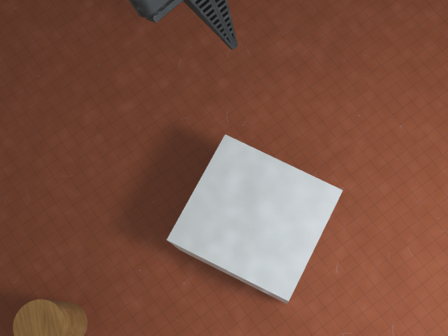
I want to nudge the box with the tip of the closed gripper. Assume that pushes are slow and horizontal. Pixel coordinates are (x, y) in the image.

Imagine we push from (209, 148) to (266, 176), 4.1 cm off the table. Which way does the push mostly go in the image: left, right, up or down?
right

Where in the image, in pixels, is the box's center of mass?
(256, 221)

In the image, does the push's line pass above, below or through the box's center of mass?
Above it

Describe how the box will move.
It slides, and turns clockwise by about 25° (seen from above).
